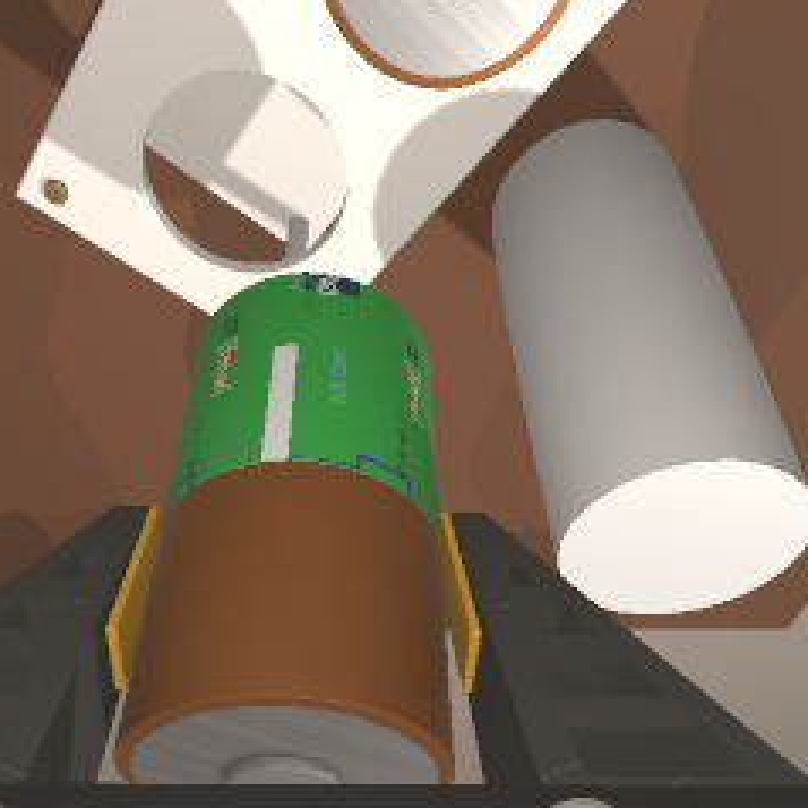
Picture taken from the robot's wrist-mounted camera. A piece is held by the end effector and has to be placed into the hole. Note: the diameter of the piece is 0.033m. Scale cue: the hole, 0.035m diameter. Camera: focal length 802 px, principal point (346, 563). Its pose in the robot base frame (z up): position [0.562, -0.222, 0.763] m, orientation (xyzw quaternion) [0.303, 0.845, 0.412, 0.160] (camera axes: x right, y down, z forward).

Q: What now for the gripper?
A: Shift the piece 14 mm to the left and 3 mm toward the viewer. Then push it straight in.
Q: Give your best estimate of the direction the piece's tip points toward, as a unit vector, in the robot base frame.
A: [0.00, 0.00, -1.00]
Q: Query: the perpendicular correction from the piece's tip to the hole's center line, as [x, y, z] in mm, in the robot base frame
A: [6.5, -13.2, 0.0]
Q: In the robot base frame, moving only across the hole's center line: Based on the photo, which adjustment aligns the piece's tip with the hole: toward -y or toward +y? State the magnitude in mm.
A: 13 mm -y
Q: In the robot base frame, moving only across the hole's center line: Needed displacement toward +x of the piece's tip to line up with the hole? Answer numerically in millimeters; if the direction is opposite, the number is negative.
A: 6
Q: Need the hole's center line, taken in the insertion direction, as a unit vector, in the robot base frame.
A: [0.00, 0.00, -1.00]
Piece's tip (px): (313, 373)
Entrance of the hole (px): (245, 181)
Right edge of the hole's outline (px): (346, 200)
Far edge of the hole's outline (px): (237, 271)
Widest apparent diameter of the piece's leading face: 231 px
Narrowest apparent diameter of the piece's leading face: 183 px
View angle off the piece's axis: 39.2°
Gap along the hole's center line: 43 mm
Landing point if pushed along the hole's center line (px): (324, 215)
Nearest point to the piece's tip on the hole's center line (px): (215, 337)
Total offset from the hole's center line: 15 mm
